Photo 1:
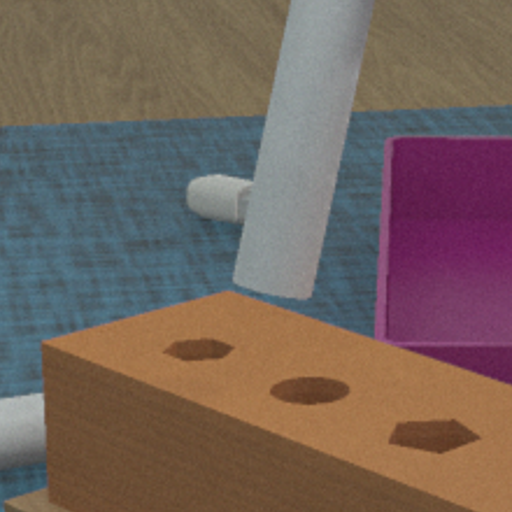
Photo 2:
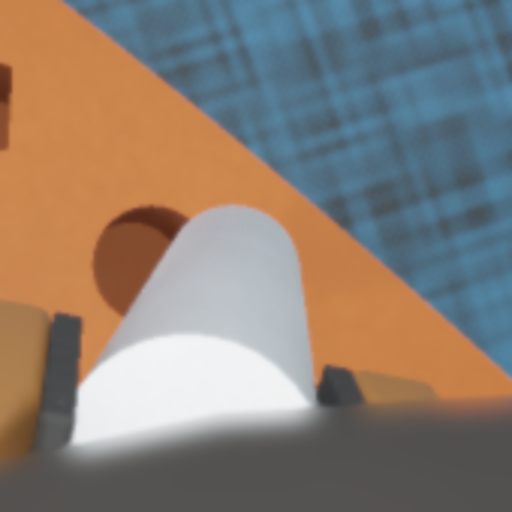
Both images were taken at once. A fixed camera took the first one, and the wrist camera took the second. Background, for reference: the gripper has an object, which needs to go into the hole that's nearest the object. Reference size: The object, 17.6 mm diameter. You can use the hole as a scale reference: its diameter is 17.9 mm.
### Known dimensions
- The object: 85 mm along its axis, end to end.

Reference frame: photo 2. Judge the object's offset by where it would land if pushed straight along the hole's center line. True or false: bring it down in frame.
False

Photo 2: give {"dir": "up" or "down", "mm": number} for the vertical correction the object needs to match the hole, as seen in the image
{"dir": "up", "mm": 1.6}

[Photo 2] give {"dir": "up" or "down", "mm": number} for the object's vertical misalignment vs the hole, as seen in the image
{"dir": "down", "mm": 1.6}

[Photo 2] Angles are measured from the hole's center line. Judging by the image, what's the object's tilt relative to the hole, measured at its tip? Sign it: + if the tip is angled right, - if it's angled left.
11°

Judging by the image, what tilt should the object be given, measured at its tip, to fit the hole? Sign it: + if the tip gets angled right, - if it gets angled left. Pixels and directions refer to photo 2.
-11°

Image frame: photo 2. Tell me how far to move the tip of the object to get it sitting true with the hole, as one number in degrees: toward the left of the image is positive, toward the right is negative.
11°

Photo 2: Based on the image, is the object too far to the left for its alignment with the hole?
No

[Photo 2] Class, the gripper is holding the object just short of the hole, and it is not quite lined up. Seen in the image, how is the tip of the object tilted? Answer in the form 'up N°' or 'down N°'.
up 10°

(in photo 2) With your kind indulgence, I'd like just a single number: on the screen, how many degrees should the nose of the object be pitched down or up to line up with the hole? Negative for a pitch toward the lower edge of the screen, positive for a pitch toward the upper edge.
-10°
